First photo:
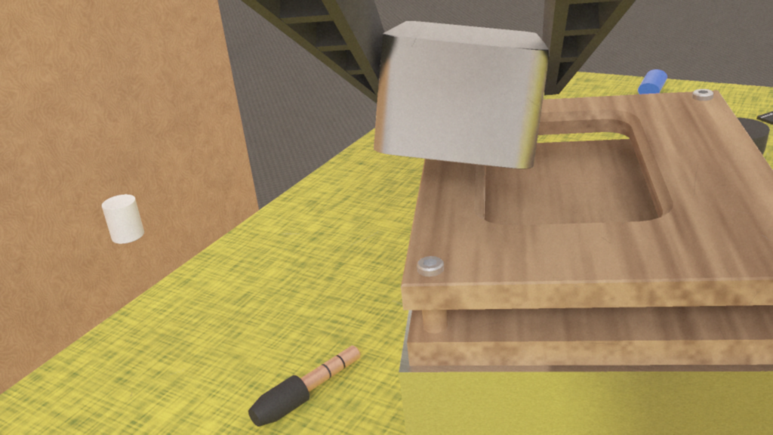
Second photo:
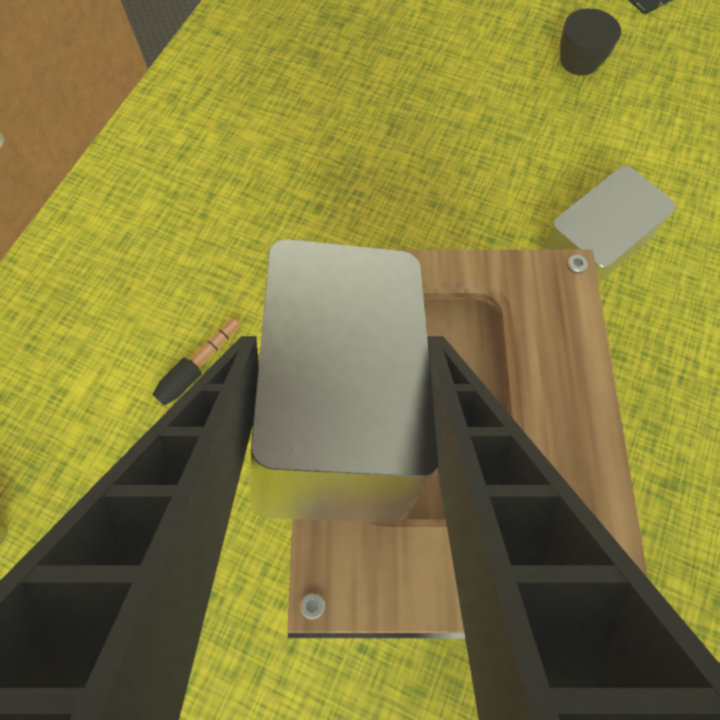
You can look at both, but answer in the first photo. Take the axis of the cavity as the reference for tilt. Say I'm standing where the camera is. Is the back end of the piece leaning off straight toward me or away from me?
Away

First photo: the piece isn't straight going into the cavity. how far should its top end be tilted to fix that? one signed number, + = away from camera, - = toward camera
-12°

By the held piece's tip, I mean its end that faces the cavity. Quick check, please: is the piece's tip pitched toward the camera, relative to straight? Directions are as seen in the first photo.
Yes

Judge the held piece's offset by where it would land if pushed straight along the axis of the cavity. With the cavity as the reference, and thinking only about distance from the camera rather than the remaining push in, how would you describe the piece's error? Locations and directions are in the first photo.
Closer to the camera than the target

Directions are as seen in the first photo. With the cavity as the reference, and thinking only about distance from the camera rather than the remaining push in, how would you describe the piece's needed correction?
Further from the camera

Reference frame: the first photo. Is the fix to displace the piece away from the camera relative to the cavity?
Yes

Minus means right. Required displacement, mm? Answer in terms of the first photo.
-25.6 mm

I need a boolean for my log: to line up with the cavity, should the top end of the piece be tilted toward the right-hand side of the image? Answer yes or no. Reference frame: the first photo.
no

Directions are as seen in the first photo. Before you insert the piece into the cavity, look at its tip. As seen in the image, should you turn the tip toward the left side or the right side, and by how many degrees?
The right side, 9 degrees
